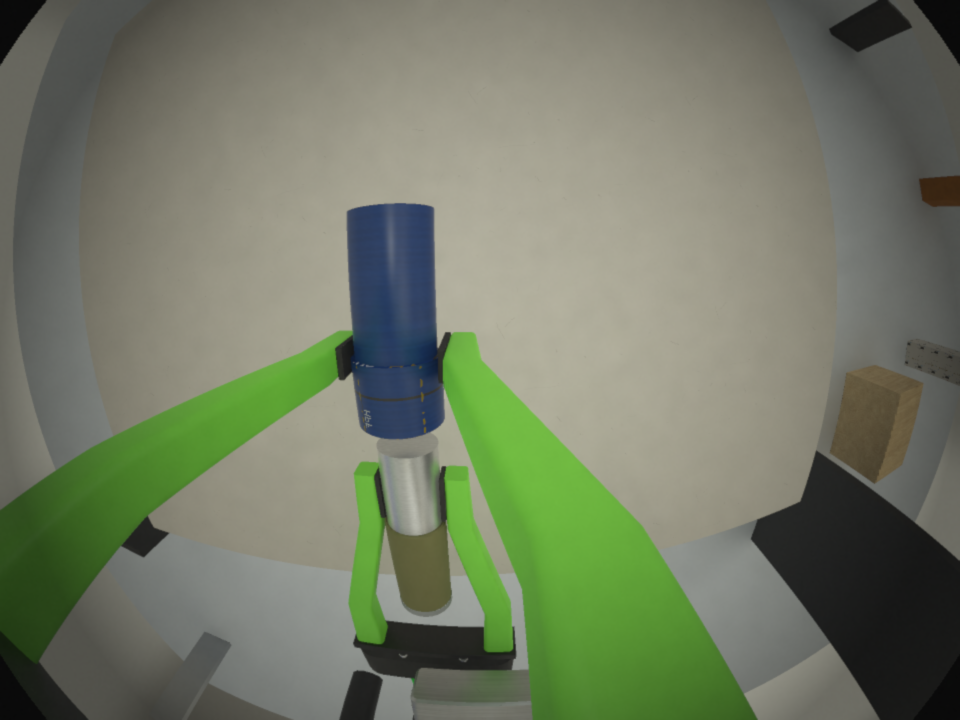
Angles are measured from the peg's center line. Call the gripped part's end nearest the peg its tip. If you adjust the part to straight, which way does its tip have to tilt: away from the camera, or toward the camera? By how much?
Toward the camera, 1.8 degrees
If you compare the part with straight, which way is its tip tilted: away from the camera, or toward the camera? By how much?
Away from the camera, 1.8 degrees
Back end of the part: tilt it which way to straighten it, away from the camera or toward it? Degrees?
Away from the camera, 1.8°
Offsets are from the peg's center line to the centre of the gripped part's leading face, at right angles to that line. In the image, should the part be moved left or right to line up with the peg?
Right
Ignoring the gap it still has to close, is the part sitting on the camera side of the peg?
Yes
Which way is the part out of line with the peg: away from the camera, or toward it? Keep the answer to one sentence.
It is out of line toward the camera.
